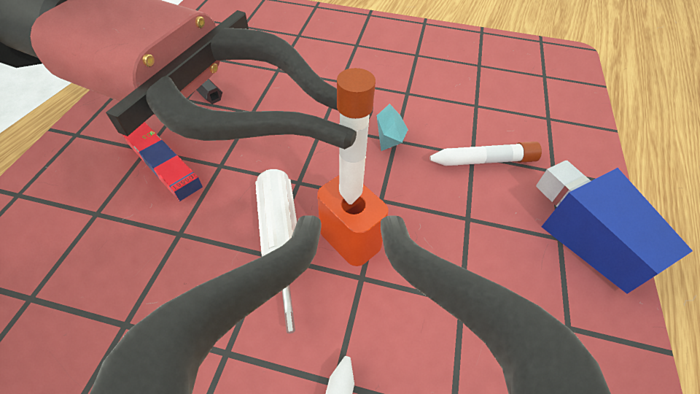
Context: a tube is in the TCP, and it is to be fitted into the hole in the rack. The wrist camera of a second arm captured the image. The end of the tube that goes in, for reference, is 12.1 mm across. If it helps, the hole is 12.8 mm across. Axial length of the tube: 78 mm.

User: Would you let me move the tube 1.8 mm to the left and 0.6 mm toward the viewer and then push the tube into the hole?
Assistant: Not yet. That move goes the wrong way. Move the tube 1.8 mm to the right and 0.6 mm toward the viewer. Then push it straight in.
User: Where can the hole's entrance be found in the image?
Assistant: (353, 204)
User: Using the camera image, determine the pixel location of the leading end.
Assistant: (350, 202)
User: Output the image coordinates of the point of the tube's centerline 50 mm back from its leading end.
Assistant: (353, 134)
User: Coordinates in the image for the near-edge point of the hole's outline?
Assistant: (353, 213)
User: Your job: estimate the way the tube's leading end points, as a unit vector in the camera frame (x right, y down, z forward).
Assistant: [-0.03, 0.59, 0.80]
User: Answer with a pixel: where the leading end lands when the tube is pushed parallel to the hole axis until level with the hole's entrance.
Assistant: (350, 203)
